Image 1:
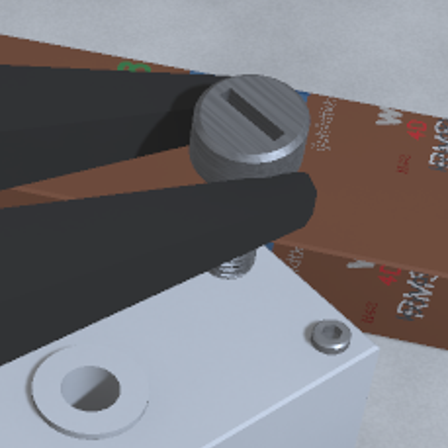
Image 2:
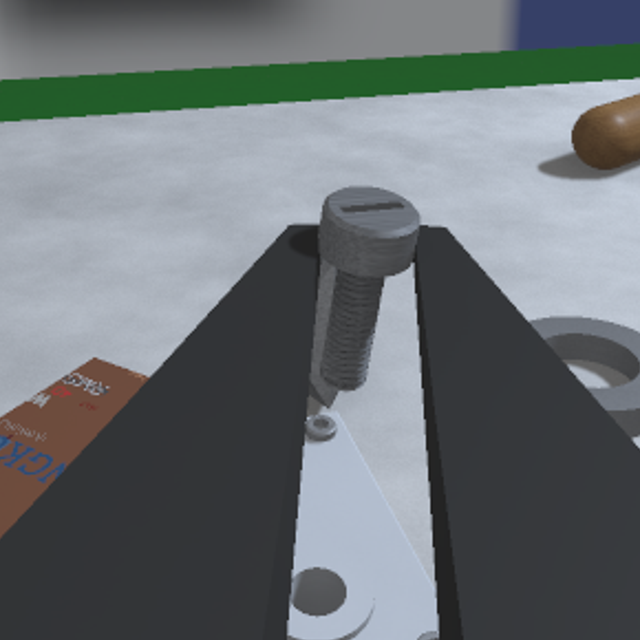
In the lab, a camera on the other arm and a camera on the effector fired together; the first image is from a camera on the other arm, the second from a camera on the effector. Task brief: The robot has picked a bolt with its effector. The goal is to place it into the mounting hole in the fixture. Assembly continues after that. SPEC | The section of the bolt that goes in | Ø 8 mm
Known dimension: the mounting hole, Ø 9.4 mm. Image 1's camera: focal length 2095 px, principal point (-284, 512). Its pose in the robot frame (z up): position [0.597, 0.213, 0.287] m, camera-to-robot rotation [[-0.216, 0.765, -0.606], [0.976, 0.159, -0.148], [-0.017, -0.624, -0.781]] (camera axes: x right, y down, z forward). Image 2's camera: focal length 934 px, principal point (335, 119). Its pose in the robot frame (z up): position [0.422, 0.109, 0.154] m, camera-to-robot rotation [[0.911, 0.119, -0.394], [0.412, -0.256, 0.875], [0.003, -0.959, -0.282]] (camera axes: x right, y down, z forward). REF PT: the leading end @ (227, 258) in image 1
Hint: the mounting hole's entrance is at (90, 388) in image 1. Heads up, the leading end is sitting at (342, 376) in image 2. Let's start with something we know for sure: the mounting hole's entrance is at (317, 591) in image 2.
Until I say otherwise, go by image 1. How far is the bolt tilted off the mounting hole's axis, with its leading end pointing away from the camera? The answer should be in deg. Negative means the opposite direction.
7
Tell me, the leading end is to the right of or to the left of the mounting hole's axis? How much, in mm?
18 mm right
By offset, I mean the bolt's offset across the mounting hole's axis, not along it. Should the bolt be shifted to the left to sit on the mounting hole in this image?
Yes
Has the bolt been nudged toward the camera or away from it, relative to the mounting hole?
Away from it
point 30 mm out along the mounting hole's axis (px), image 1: (101, 258)
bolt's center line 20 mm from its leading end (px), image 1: (242, 172)
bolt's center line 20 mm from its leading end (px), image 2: (360, 275)
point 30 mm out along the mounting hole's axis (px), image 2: (322, 437)
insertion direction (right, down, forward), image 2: [-0.03, 0.93, 0.36]
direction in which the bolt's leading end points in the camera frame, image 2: [-0.14, 0.91, 0.39]
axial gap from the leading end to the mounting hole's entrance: 28 mm
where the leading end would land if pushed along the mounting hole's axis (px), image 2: (337, 506)
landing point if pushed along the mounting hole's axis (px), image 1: (208, 378)
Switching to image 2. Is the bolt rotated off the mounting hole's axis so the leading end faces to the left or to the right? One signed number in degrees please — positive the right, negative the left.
-6
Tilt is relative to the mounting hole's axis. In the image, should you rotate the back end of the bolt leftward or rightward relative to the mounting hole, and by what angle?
Leftward, 6°
